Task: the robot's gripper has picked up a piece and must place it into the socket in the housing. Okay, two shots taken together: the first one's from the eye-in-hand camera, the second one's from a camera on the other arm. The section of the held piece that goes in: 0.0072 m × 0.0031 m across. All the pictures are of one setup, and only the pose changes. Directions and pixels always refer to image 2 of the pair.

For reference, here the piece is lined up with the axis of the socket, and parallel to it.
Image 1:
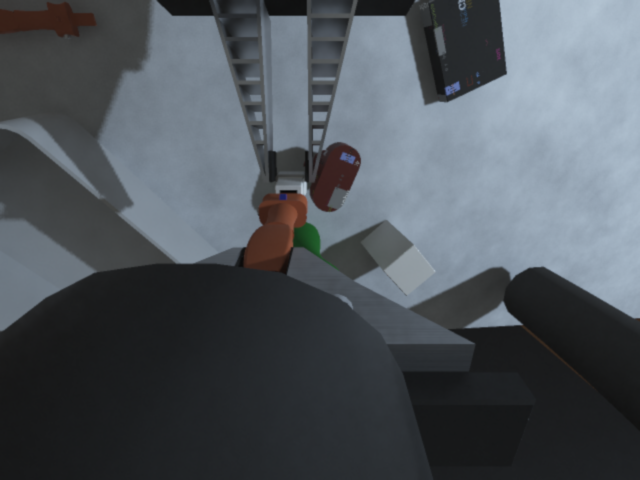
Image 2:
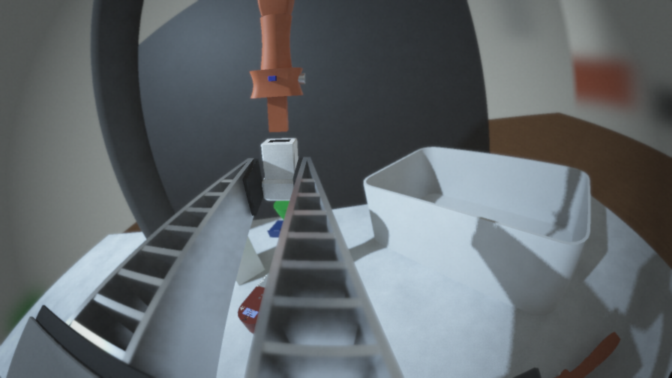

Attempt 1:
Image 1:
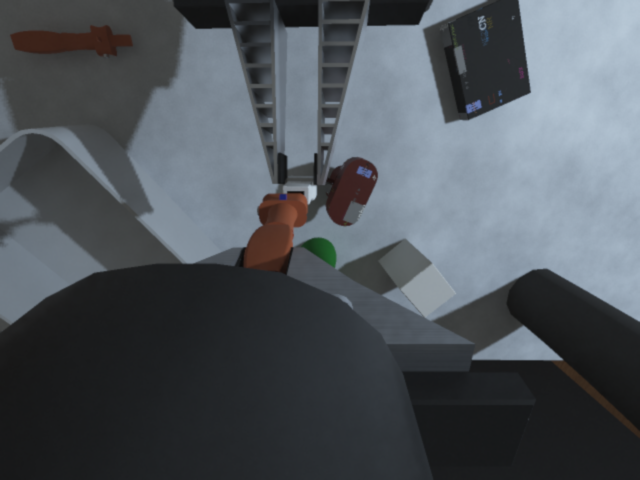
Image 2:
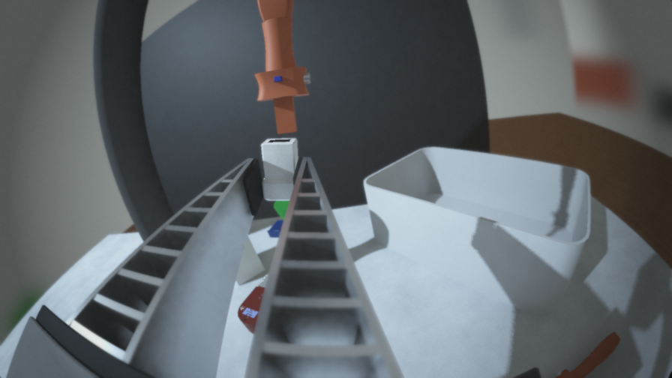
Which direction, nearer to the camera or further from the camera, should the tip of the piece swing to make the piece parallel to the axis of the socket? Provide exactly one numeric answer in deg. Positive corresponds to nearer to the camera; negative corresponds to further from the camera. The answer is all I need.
-6
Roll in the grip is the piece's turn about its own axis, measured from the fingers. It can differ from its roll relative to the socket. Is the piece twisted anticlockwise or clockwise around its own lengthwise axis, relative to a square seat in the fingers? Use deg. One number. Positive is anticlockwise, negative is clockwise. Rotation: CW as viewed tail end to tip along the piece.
0
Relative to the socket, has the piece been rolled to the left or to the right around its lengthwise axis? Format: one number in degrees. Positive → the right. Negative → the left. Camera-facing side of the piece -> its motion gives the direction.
0
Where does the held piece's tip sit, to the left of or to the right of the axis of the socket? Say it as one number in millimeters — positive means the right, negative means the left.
3.3
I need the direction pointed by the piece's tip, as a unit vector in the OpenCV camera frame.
[0.08, 0.94, 0.33]
